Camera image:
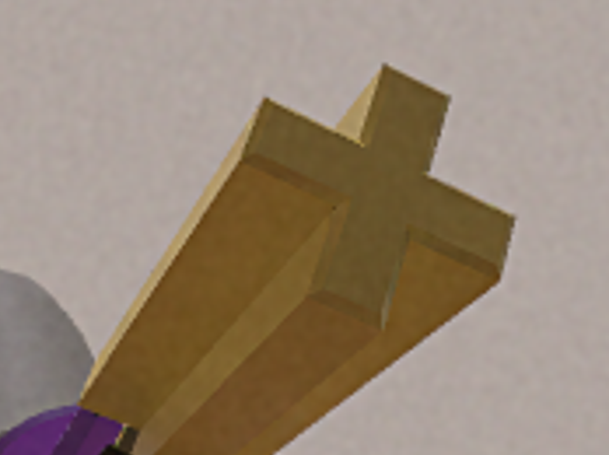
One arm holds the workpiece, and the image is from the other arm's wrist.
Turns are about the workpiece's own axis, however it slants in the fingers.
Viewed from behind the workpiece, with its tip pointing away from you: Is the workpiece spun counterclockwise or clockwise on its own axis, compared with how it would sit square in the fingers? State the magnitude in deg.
Clockwise, 8 degrees
